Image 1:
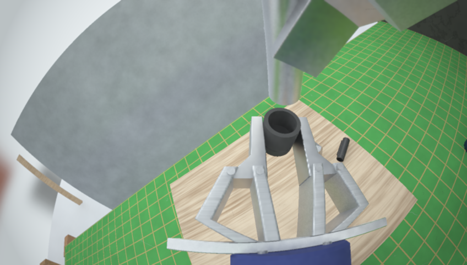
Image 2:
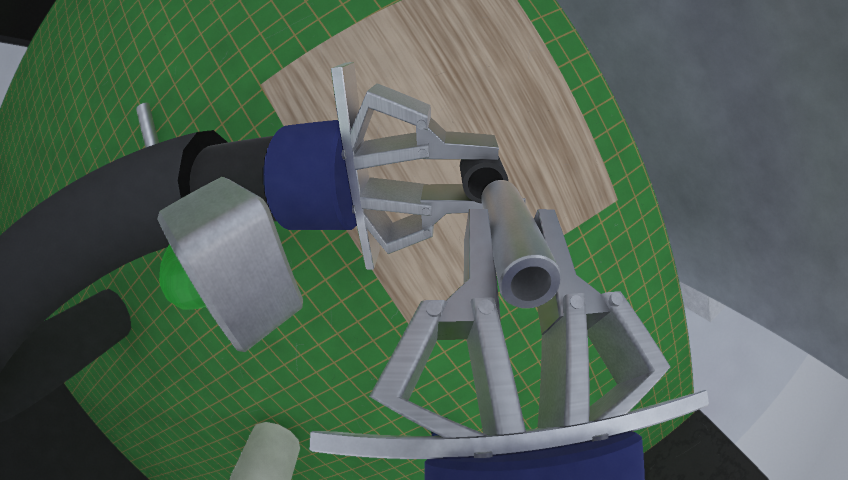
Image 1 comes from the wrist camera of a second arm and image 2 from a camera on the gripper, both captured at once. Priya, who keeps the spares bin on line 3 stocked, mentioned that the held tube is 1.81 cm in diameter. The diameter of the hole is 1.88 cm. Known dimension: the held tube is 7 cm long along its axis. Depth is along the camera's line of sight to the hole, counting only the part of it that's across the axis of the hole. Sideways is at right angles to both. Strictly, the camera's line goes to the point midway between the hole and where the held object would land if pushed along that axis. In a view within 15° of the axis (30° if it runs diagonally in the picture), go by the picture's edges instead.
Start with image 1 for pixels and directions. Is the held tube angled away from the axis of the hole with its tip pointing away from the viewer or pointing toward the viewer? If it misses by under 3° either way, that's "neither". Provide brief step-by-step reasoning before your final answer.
Tip at [284, 93]
30 mm back along its center line: [286, 46]
If it were straight, that would be at [296, 45]
The difference has a component of 3.0 px toward the viewer
At about 0.88 px/mm, that's 3.0 / 0.88 = 3.4 mm
Its back end leans asin(3.4 / 30) = 7° that way, so its tip points away from the viewer
=> Away
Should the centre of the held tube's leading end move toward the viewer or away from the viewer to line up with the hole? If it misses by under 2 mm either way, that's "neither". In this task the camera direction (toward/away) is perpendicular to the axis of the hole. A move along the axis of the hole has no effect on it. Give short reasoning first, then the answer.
Image 1: tip at [284, 93], hole at [282, 121]
Image 2: tip at [500, 198], hole at [485, 183]
Let g be the gap along the axis, d the offset away from image 1's camera, and s the offset to the right in image 1
s ≈ -3.7 mm
In image 1 it looks 15.4 mm out along the axis: 0.67 g + 0.74 d + 0.02 s = 15.4
In image 2 it looks 4.7 mm across the axis (right is positive): 0.77 d - 0.64 s = 4.7
Solving: g = 19.8 mm, d = 3.0 mm
=> Toward
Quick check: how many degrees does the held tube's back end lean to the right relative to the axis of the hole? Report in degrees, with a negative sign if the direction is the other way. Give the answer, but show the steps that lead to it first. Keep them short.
Tip at [284, 93]
30 mm back along its center line: [286, 46]
If it were straight, that would be at [296, 45]
The difference has a component of 9.5 px to the left
At about 2.2 px/mm, that's 9.5 / 2.2 = 4.3 mm
Its back end leans asin(4.3 / 30) = 8° that way, so its tip points to the right
=> -8
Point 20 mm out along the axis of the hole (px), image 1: [290, 98]
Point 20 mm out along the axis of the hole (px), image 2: [491, 203]
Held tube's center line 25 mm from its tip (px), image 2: [508, 219]
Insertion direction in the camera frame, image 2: [0.03, -0.60, 0.80]
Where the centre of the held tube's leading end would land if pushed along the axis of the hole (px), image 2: [494, 179]
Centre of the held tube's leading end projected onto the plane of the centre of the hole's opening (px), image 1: [278, 116]
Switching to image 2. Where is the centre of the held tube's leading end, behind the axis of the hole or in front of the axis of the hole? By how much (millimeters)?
0.7 mm in front
